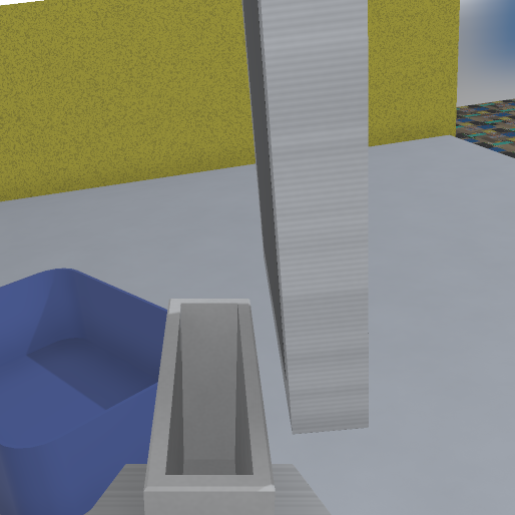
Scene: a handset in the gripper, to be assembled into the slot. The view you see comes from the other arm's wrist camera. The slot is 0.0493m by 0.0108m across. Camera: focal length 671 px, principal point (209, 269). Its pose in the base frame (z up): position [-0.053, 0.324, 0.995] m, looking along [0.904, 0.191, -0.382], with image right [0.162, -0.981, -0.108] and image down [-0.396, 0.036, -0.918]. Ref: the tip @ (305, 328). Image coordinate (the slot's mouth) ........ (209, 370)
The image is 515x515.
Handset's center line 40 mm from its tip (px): (291, 69)
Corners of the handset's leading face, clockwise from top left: (266, 261), (312, 256), (363, 428), (296, 434)
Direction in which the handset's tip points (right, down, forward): [0.11, 0.87, 0.47]
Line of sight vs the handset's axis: 56 degrees
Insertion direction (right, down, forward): [0.00, 0.92, 0.38]
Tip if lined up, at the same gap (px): (209, 336)
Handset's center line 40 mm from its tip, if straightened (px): (321, 62)
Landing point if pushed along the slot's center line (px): (303, 361)
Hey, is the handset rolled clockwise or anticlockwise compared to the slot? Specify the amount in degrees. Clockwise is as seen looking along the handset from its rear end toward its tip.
0 degrees
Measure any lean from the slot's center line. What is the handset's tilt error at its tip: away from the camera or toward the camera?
The tip is off by 7° away from the camera.
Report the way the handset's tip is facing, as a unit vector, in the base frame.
[0.10, 0.01, -0.99]
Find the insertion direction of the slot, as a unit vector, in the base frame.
[-0.02, 0.11, -0.99]
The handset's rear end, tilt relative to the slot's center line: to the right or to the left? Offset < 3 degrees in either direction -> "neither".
Left
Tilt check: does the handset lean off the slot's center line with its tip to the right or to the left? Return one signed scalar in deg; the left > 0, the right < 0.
-6
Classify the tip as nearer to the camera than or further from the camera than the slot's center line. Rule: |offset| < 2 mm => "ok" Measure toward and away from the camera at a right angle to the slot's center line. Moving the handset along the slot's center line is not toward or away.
Further
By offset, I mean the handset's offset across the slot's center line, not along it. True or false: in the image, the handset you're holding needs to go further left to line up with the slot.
True
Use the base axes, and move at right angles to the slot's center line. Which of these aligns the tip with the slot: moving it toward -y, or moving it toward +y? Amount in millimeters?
+y, 14 mm
